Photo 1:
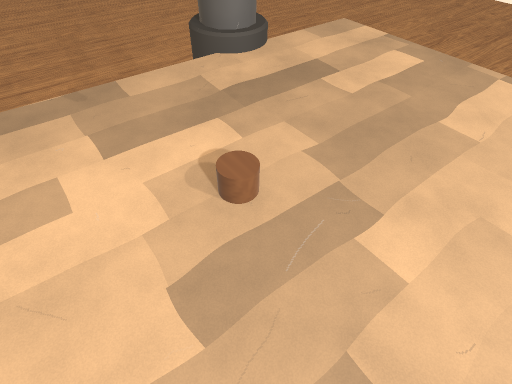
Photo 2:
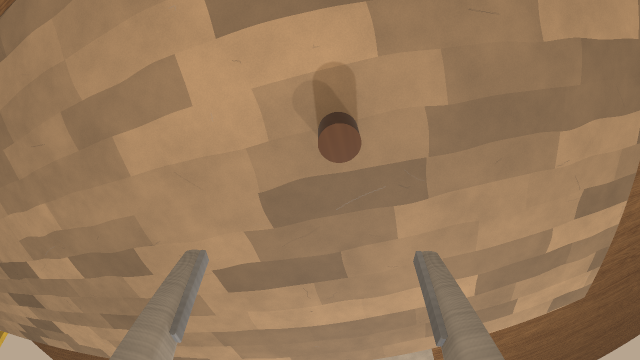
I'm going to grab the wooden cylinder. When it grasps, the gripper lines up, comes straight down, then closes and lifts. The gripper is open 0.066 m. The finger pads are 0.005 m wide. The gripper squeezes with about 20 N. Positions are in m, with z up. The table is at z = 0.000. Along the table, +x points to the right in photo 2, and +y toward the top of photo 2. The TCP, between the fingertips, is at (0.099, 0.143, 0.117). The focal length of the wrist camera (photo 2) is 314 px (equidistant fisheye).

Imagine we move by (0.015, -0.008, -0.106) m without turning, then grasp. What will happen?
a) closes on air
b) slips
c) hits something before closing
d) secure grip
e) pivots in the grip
d

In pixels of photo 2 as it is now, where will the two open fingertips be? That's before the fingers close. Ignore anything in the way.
(286, 139) and (393, 140)

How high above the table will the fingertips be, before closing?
0.011 m
